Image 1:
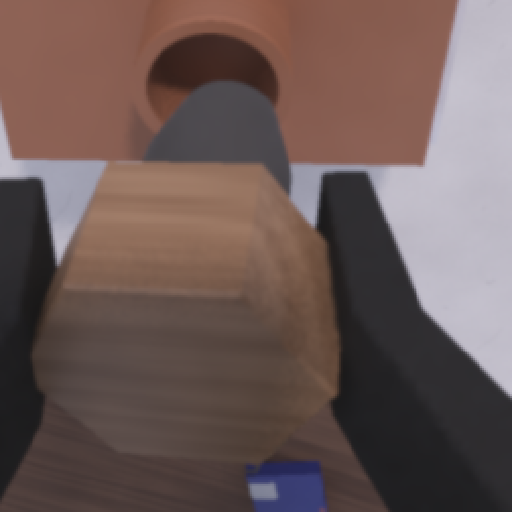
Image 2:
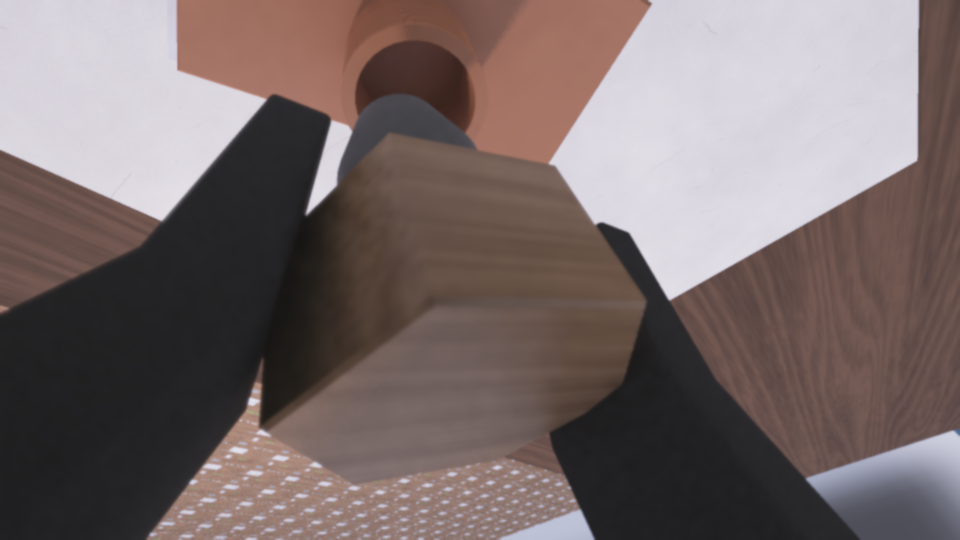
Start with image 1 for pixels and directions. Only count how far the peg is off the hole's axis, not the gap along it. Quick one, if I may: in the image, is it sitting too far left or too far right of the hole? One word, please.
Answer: right
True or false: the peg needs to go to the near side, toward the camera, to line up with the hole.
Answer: False
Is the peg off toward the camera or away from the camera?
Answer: toward the camera
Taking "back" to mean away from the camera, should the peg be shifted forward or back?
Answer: back
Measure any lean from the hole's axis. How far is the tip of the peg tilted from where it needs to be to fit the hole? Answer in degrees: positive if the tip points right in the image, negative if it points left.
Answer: +6°
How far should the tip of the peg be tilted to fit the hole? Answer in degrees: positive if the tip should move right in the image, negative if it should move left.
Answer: -6°
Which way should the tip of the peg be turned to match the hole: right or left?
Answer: Left
